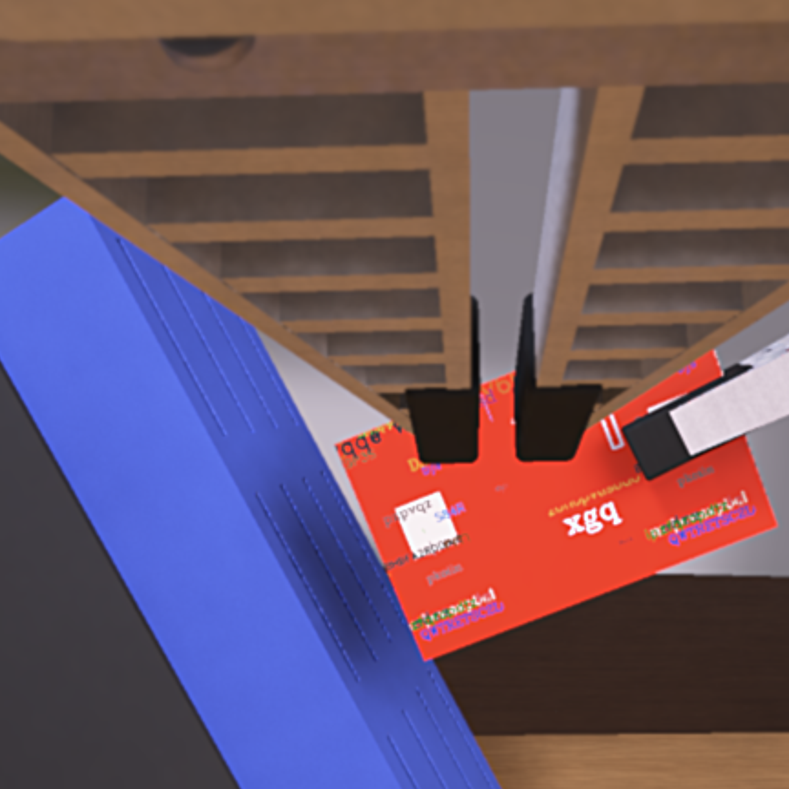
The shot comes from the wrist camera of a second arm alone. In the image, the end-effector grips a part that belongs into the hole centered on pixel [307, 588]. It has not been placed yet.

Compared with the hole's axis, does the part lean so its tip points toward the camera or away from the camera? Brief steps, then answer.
If it were straight, the part would be seen about 73° from end-on
It's seen about 80° from end-on
Its tail end leans 80 - 73 = 7° away from the camera, so its tip points toward the camera
Answer: toward
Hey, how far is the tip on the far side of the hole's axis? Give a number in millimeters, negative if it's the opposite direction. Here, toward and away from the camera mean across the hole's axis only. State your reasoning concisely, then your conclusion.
Tip at (380, 554), hole at (307, 588)
Gap along the axis ≈ 28.3 mm
Pushed straight in, it lands at (277, 606)
Its miss has a component of 35.4 px toward the camera
Scale that way ≈ 1.61 px/mm
Offset = 35.4 / 1.61 = 22.0 mm
Answer: -22.0
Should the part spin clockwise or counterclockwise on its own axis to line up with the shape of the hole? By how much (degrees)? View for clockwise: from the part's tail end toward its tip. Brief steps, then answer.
Across its tip, its midline runs from (336, 450) to (422, 655)
Matched to the hole, that would run from (337, 450) to (421, 655)
So it's rolled about 1° counterclockwise
Answer: 1 degree clockwise
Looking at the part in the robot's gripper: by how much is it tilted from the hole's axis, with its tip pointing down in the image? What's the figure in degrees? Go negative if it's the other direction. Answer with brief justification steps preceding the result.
Tip at (380, 554)
50 mm back along its center line: (584, 473)
If it were straight, that would be at (575, 454)
The difference has a component of 21.5 px down in the image
At about 4.51 px/mm, that's 21.5 / 4.51 = 4.8 mm
Its tail end leans asin(4.8 / 50) = 6° that way, so its tip points up in the image
Answer: -6
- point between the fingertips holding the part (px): (632, 451)
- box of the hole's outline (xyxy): [255, 493, 359, 681]
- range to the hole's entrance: 24.5 cm
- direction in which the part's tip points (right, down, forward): [-0.93, 0.36, 0.09]
